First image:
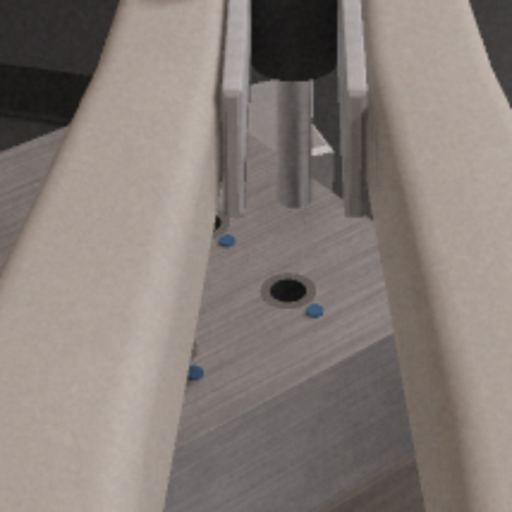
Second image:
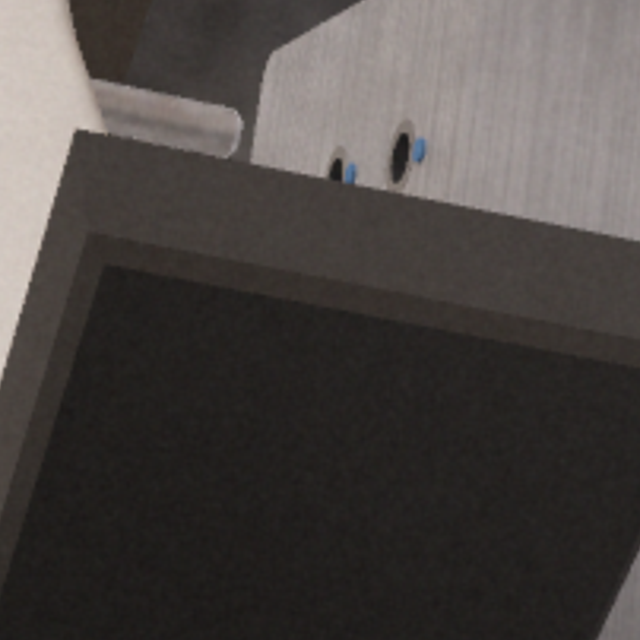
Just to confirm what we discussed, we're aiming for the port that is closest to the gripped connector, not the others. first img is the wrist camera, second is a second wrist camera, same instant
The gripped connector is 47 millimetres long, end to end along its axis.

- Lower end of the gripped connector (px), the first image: (294, 202)
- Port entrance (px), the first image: (288, 290)
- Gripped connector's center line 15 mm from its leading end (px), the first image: (294, 85)
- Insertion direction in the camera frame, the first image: [0.00, 0.90, 0.44]
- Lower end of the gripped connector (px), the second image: (236, 135)
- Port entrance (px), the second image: (400, 158)
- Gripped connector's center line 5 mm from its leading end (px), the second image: (176, 122)
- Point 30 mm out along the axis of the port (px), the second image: (45, 86)
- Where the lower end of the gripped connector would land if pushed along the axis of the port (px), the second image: (410, 170)
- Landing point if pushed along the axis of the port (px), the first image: (294, 307)
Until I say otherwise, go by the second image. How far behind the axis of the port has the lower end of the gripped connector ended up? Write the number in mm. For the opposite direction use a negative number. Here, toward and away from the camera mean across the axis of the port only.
-3.1
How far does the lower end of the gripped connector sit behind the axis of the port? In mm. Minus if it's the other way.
-3.1
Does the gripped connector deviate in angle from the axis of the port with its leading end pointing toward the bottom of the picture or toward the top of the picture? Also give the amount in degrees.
1 deg down
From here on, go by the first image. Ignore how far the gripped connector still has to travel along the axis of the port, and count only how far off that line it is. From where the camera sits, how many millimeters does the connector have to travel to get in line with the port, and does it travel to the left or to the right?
0.7 mm, to the left
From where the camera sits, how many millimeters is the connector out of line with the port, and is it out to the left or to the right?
0.7 mm, to the right
